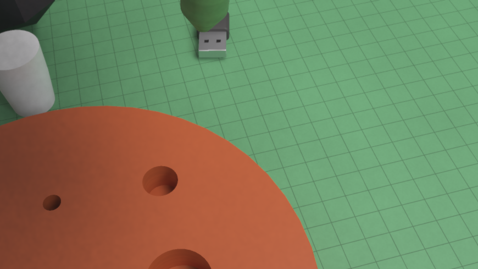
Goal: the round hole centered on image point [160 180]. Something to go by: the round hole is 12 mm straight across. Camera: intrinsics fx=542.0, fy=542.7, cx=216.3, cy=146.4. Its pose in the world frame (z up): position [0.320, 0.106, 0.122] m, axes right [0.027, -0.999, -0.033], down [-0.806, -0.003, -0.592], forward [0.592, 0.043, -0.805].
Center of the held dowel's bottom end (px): [202, 26]
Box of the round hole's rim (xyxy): [142, 166, 177, 196]
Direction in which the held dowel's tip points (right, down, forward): [-0.07, 0.49, 0.87]
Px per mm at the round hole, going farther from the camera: 2.5
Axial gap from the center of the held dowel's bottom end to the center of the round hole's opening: 7.6 cm
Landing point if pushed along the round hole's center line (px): [215, 209]
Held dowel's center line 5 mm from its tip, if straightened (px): [201, 6]

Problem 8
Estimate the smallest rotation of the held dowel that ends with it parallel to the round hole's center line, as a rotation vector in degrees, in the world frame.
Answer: [-6, 7, 0]

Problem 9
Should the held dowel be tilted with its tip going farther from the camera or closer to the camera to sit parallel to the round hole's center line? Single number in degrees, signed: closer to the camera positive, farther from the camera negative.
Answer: 8

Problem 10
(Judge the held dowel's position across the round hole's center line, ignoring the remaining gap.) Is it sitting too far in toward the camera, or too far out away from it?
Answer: Too far in toward the camera

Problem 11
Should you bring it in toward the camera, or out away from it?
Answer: Out away from it

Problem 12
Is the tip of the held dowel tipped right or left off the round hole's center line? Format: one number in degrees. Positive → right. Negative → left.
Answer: -5
